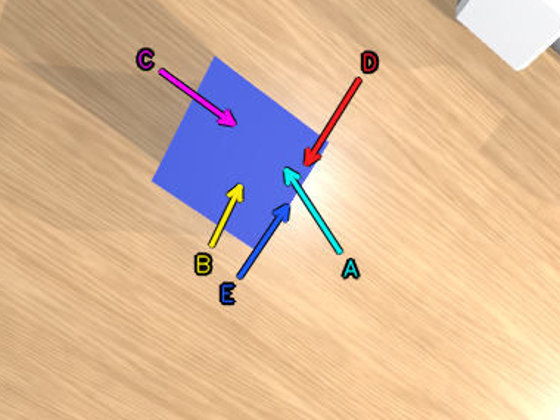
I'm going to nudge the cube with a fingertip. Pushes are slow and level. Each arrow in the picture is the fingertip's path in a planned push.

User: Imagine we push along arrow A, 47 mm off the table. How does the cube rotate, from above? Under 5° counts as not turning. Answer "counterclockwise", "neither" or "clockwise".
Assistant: counterclockwise

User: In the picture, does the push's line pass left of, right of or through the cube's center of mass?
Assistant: Right of it

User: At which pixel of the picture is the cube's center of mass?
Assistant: (246, 164)

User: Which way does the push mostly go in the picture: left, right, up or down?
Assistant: up
